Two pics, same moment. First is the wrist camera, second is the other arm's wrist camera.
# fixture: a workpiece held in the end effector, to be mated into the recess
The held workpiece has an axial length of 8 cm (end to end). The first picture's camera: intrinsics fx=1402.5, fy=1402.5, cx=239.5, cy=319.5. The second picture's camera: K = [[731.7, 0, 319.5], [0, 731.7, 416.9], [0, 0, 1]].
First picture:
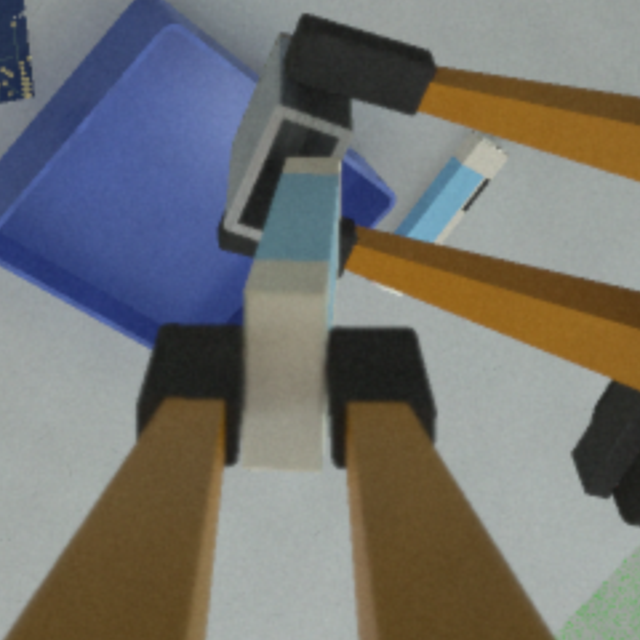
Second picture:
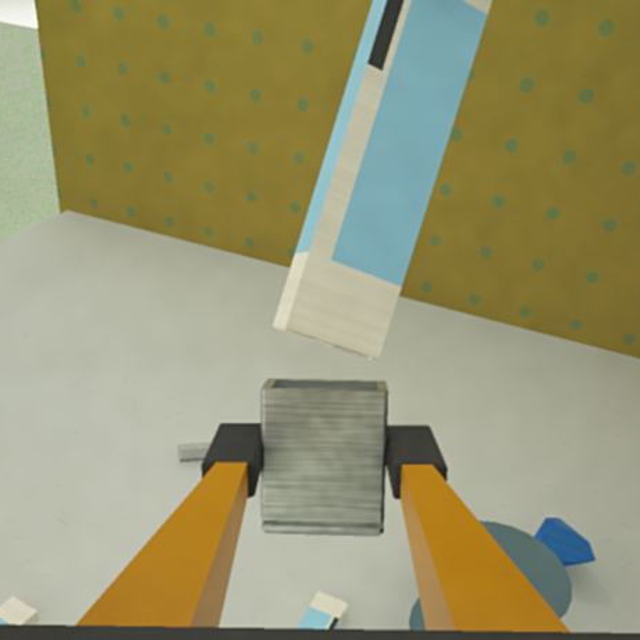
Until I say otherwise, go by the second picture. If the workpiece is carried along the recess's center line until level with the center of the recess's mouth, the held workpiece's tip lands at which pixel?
(324, 388)
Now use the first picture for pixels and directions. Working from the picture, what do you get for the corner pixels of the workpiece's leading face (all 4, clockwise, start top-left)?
(290, 159), (338, 160), (335, 275), (288, 274)
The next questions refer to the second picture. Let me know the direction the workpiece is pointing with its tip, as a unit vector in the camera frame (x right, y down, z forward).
[-0.30, 0.95, 0.06]
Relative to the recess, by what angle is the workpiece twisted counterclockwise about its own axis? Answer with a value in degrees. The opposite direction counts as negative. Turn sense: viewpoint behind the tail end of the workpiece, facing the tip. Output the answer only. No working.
22
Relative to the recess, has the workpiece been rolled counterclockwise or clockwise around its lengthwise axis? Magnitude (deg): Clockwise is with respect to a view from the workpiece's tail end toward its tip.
Counterclockwise, 22 degrees
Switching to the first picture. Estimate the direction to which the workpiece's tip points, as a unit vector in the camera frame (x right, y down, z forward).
[0.09, -0.28, 0.96]
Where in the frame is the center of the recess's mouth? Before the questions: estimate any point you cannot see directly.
(287, 181)
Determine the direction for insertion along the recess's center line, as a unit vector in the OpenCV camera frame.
[0.04, -0.57, 0.82]
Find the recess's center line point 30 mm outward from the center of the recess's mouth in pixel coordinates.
(284, 285)
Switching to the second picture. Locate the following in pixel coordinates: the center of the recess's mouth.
(325, 384)
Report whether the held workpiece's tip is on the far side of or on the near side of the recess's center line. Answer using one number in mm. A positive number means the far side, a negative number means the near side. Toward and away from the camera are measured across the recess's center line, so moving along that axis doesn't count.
-4
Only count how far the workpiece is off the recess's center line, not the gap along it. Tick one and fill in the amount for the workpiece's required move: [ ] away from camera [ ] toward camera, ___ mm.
Away from camera, 4 mm
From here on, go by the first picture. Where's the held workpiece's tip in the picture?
(312, 218)
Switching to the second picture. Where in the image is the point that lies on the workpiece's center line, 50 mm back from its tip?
(405, 85)
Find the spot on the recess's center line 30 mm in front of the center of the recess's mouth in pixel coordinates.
(327, 228)
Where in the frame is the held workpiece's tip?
(325, 344)
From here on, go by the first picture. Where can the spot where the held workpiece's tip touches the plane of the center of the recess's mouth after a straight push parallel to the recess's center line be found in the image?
(312, 190)
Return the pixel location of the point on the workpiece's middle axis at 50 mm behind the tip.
(297, 305)
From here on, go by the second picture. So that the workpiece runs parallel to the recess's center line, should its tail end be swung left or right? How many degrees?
Left, 17 degrees
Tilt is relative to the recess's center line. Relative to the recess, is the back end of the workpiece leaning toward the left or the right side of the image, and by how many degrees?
Toward the right side, 17 degrees
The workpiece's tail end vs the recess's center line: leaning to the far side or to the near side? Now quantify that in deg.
Far side, 9 degrees
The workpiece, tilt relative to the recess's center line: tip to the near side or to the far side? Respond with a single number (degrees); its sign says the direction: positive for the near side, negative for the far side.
9
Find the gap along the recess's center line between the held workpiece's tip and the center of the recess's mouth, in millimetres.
9 mm
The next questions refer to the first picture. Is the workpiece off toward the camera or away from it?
away
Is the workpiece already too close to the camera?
No
